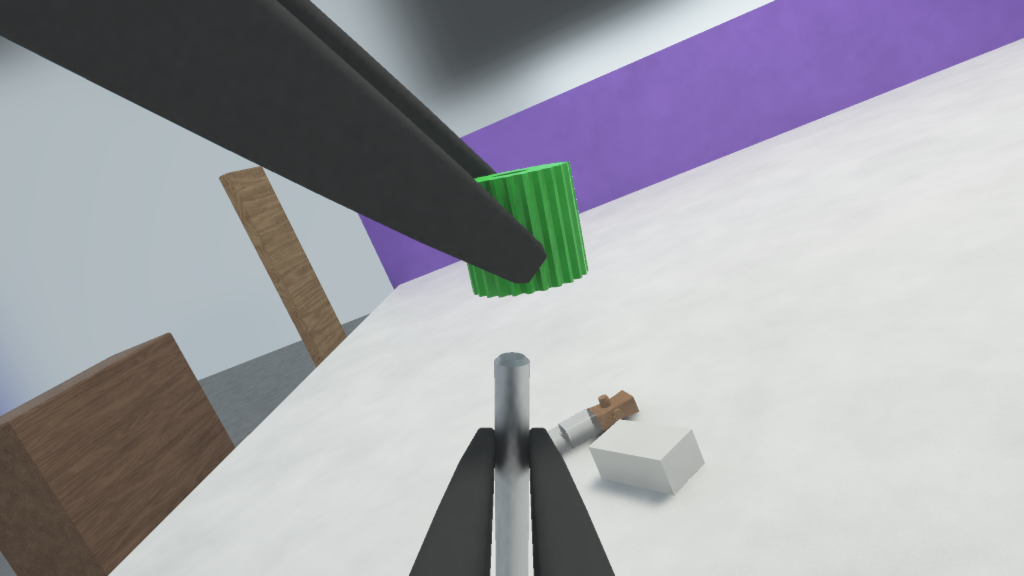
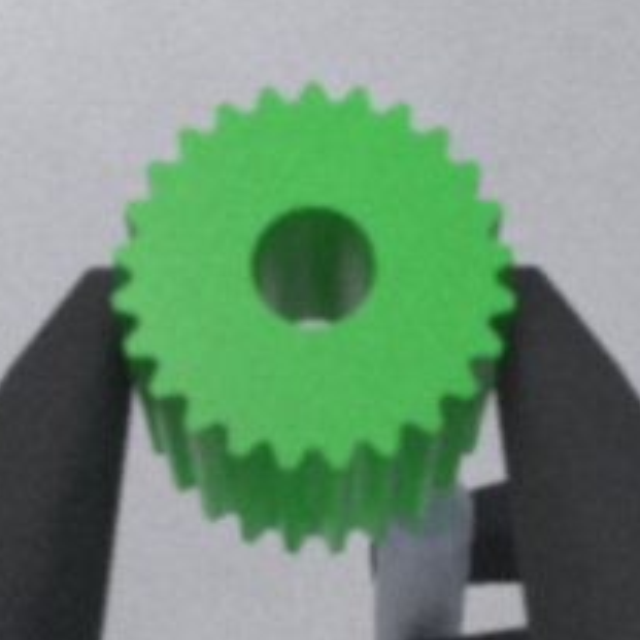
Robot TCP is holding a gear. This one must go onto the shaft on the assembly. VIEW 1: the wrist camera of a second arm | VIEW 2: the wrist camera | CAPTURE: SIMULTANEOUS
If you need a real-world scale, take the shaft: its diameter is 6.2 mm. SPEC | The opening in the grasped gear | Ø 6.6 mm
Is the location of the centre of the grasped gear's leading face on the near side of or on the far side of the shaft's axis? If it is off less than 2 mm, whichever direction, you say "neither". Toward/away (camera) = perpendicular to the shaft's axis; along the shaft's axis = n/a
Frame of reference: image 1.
far side

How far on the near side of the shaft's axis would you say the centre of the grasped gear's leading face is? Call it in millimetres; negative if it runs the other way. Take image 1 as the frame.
-6.6

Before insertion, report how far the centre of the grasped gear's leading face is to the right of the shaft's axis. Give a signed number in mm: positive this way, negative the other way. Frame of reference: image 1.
3.2

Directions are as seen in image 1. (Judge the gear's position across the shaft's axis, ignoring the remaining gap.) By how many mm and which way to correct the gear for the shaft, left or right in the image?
3.2 mm left

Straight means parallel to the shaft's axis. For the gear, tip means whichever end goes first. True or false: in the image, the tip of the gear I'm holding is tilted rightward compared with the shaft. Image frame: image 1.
True

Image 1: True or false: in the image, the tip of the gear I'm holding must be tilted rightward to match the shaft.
False
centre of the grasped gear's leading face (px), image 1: x=530, y=280
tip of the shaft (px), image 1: x=511, y=356
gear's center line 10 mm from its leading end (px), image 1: x=519, y=225
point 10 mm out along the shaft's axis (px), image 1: x=511, y=300
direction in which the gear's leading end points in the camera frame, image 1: [0.19, 0.96, 0.21]
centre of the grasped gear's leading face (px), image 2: x=314, y=374
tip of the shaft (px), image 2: x=425, y=503
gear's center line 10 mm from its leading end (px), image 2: x=313, y=321
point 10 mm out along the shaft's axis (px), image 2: x=429, y=431
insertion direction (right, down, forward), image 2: [0.02, 0.68, 0.73]
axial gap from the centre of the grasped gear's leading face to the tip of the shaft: 12.0 mm
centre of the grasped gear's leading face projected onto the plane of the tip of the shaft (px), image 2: x=316, y=464
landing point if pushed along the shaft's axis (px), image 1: x=530, y=344
